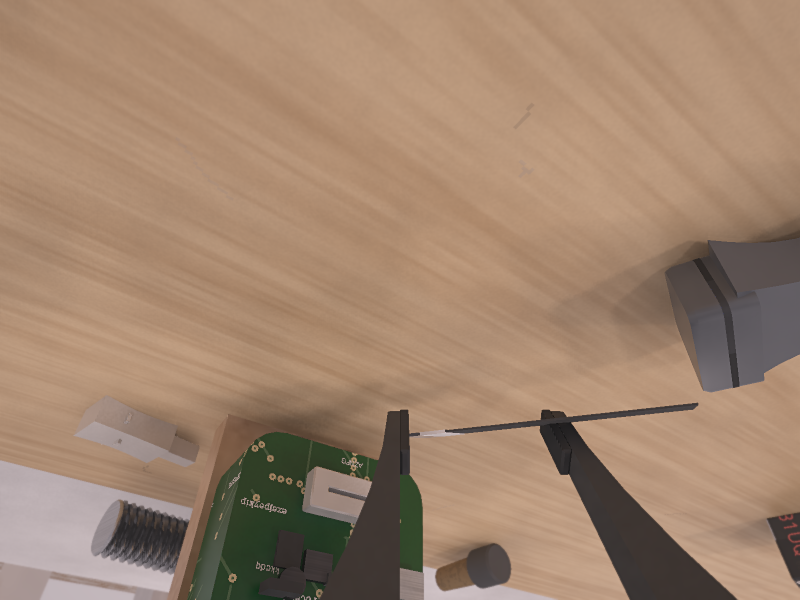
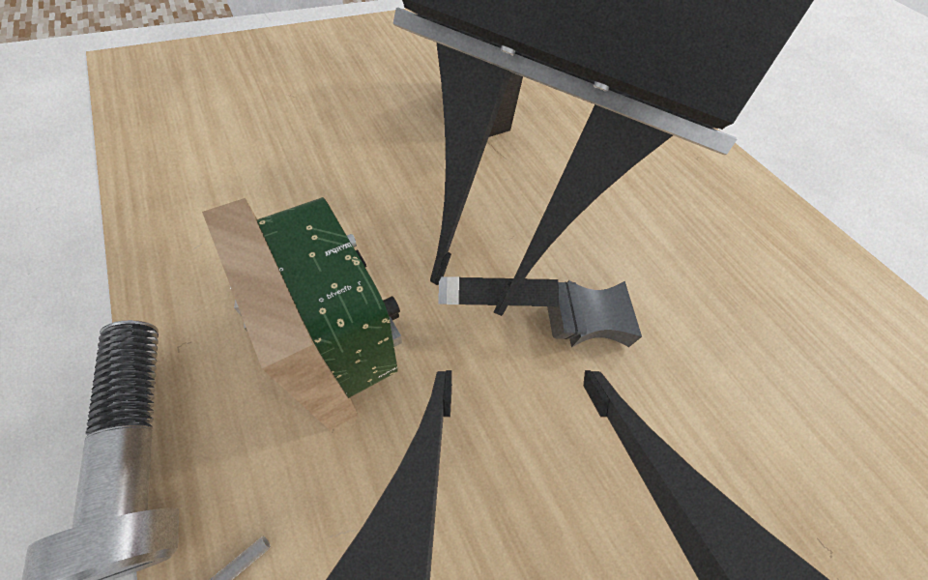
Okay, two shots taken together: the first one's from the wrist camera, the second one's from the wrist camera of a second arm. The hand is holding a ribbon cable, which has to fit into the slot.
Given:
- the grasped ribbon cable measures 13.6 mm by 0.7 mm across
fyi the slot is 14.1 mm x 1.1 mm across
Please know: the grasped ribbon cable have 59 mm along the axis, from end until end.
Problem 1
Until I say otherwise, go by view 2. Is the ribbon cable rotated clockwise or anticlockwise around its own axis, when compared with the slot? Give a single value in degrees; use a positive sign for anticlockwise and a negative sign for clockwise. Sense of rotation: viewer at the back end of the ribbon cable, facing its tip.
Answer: 23
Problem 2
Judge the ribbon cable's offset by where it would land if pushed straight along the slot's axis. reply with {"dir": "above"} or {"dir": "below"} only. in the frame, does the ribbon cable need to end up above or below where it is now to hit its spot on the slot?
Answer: {"dir": "above"}
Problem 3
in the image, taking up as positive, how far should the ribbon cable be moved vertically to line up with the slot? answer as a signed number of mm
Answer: +1.7 mm
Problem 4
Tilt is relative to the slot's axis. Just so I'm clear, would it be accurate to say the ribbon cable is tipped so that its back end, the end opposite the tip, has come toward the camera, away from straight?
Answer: Yes
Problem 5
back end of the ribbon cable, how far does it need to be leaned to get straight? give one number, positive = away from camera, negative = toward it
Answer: +21°
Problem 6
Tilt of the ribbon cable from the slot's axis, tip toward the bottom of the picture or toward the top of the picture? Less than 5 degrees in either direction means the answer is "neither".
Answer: up
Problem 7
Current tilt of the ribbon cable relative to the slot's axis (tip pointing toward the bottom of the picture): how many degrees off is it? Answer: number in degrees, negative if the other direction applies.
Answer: -27
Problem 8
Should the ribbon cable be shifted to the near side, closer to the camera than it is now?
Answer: Yes
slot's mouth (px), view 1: x=352, y=495
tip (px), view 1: x=415, y=436
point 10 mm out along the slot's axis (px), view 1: x=371, y=482
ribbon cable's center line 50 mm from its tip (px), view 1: x=643, y=411
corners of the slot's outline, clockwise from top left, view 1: x=329, y=486, x=375, y=499, x=375, y=503, x=328, y=491
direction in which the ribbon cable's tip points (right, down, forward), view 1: [-0.90, 0.20, 0.38]
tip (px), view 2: x=438, y=290
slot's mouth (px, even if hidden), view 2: x=381, y=313
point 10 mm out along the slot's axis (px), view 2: x=400, y=304
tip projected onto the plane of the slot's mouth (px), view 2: x=381, y=317
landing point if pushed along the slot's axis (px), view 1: x=353, y=480
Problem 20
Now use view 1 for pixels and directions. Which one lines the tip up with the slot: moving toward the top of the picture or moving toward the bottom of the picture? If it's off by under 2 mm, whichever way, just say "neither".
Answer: down
